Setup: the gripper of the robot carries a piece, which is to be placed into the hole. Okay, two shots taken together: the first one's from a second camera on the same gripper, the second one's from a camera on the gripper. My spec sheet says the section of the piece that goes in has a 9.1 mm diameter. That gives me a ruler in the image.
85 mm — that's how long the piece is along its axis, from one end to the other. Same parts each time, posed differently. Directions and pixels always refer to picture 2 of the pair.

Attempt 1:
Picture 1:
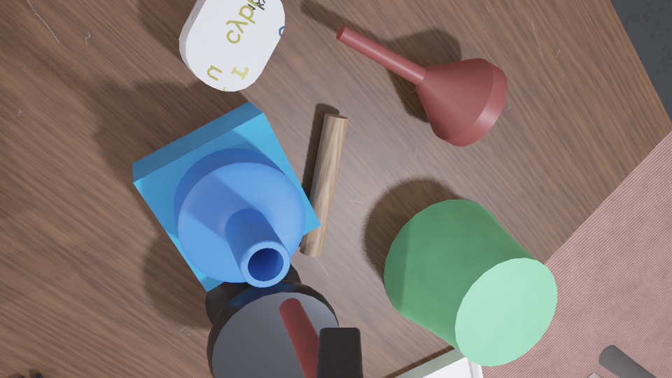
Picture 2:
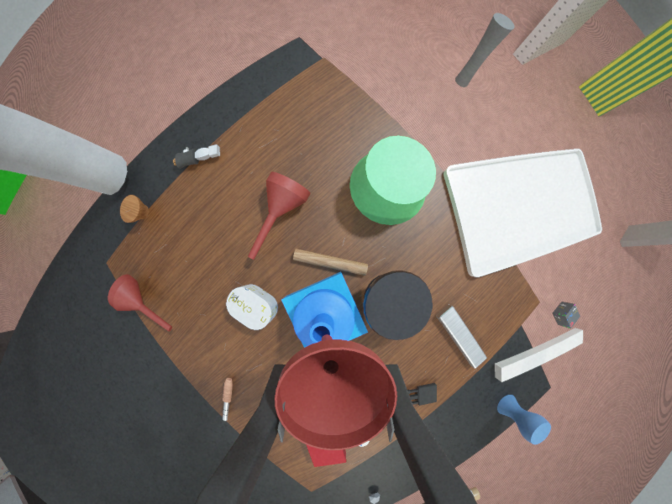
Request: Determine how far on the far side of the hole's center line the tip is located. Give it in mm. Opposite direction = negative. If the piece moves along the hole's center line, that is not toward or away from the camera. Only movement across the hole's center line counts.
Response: -3
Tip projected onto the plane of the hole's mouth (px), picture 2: (327,331)

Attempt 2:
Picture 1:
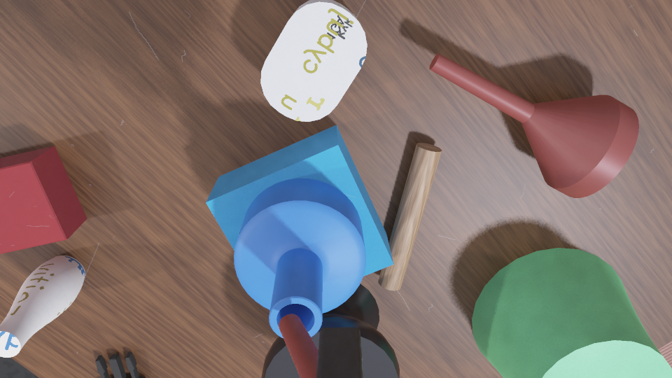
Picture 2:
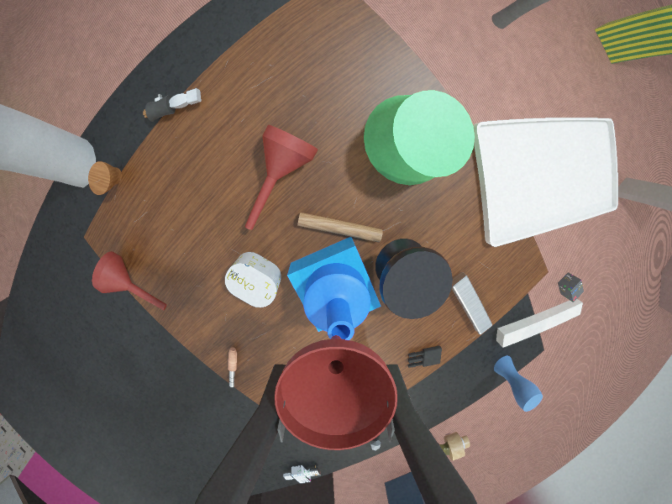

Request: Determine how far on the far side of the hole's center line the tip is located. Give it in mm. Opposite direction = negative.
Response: 1
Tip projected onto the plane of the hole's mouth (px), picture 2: (335,334)

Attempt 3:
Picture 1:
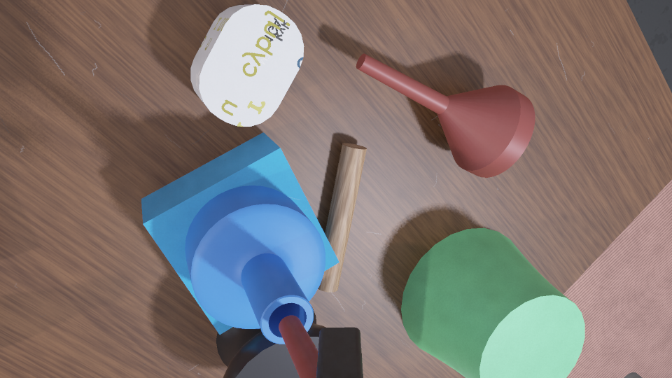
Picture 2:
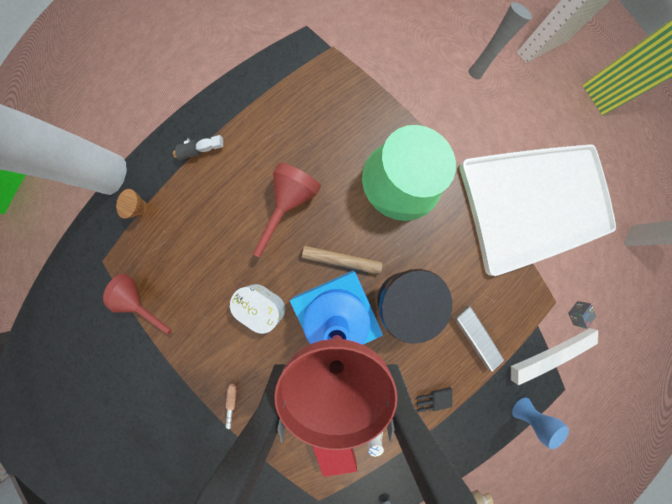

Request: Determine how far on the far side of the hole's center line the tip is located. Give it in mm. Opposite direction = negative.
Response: 0
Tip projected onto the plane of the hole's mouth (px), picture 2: (336,339)
